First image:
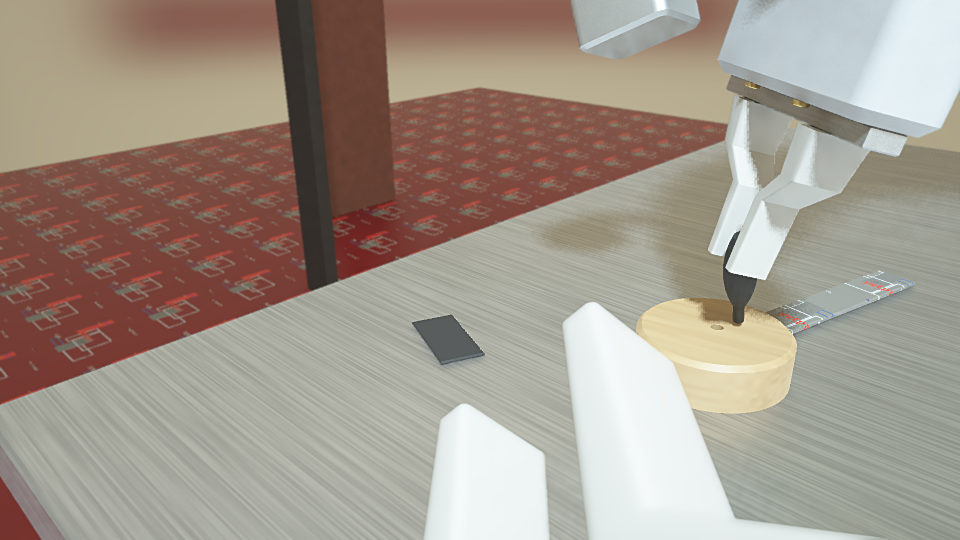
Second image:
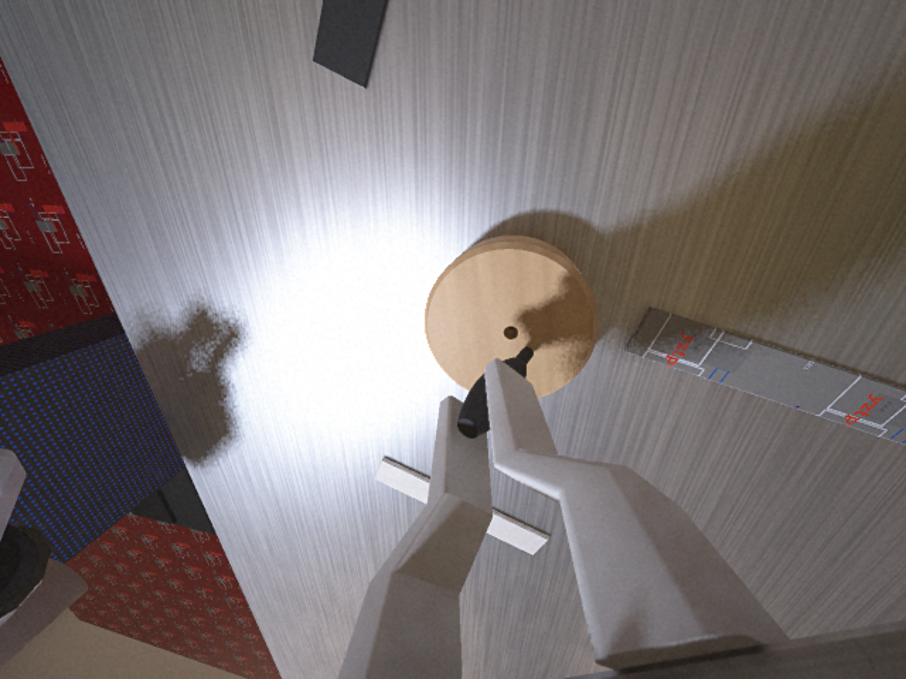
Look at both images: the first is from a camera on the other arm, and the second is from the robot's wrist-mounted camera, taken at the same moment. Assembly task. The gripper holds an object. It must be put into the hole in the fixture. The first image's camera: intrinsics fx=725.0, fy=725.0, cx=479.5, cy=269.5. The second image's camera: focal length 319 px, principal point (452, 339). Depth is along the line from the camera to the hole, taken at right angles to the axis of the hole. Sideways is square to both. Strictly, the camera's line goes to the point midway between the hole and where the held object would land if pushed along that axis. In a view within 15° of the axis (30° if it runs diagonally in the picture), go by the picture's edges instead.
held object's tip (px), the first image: (738, 320)
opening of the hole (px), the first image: (717, 327)
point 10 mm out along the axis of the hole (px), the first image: (720, 302)
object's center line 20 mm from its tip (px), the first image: (740, 279)
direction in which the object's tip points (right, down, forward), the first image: [0.19, 0.75, 0.63]
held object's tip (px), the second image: (527, 352)
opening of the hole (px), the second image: (511, 332)
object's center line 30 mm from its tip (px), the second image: (486, 404)
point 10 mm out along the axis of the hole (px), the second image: (509, 346)
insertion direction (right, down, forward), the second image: [0.21, -0.41, 0.89]
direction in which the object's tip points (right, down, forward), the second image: [0.52, -0.41, 0.75]
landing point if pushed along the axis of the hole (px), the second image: (527, 348)
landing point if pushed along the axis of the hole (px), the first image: (737, 325)
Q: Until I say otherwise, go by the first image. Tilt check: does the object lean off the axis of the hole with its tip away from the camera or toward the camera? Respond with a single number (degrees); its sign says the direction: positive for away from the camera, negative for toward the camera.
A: 19
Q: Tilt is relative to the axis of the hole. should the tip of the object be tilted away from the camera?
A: no
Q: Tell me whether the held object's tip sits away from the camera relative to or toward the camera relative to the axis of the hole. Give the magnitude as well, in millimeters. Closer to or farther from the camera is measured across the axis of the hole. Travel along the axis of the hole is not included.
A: away, 3 mm
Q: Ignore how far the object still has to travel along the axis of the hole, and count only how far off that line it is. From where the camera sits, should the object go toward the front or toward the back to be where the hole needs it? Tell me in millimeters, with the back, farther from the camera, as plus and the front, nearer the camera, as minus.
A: -3 mm
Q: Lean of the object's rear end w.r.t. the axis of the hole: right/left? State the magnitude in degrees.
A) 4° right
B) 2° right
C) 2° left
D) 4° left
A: D
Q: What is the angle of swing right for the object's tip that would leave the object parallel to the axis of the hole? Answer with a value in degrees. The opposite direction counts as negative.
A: -4
